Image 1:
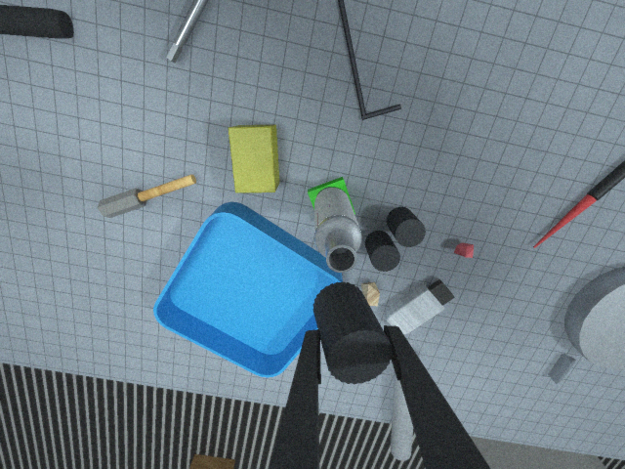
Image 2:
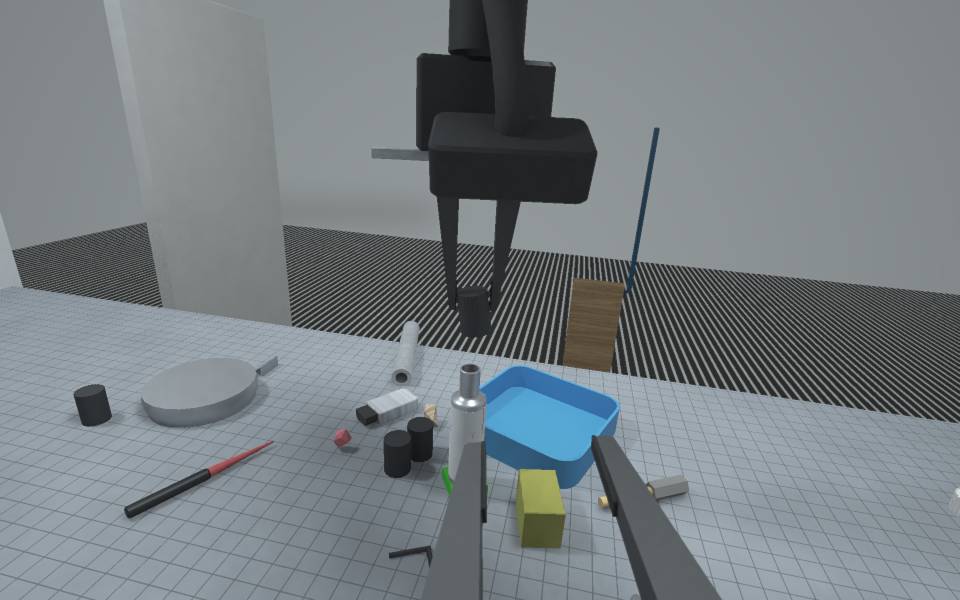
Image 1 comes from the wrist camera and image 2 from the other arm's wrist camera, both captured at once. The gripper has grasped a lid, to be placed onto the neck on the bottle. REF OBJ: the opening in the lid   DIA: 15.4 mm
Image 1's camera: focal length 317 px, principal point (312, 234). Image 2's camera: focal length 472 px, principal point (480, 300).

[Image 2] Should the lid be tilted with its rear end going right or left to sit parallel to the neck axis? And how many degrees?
8.7° right
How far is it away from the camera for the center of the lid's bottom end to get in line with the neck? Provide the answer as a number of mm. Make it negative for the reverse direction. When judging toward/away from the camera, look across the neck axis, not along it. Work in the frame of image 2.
-7.7
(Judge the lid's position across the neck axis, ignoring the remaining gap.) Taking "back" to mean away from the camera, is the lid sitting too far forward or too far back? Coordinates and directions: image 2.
too far back
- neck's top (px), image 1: (341, 259)
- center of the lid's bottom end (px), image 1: (339, 305)
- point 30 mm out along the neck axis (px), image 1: (348, 296)
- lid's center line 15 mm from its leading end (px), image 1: (348, 329)
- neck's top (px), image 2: (470, 368)
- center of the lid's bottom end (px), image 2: (476, 331)
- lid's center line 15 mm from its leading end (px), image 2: (474, 310)
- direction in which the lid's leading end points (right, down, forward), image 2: [0.10, 0.93, 0.36]
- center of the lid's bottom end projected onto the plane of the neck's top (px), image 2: (474, 363)
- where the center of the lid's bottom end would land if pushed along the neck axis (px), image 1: (335, 274)
